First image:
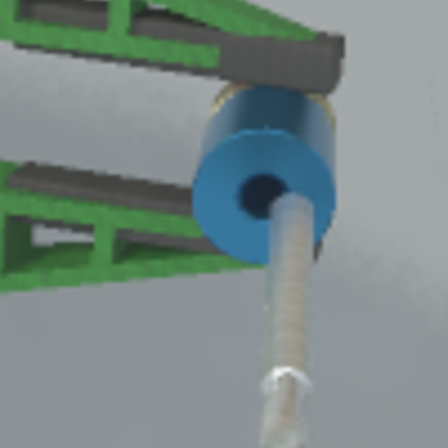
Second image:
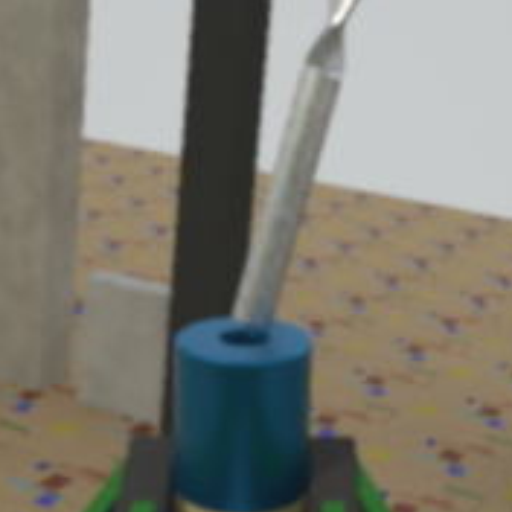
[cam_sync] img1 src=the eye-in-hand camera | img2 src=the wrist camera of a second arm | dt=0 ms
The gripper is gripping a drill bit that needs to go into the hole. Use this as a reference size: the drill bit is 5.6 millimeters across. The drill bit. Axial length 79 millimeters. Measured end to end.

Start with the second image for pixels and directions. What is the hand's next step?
Swing the drill bit's rear end 14° to the left, pivoting on its leading end. Move the drill bit 0.9 mm to the left and 3.7 mm nearer to the camera. Then guide it straight in.
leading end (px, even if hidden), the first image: [292, 209]
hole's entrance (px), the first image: [263, 198]
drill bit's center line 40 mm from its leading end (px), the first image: [285, 418]
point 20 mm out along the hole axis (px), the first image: [257, 257]
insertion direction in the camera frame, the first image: [-0.01, -0.35, 0.94]
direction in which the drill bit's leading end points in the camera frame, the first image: [-0.01, -0.56, 0.83]
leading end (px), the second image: [251, 324]
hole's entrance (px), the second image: [244, 337]
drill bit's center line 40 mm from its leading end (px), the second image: [332, 35]
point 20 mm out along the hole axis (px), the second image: [248, 189]
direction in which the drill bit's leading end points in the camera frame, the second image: [-0.27, 0.95, 0.18]
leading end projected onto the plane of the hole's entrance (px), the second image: [251, 328]
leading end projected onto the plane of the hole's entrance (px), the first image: [292, 207]

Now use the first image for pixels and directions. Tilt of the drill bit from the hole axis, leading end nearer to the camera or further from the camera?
nearer
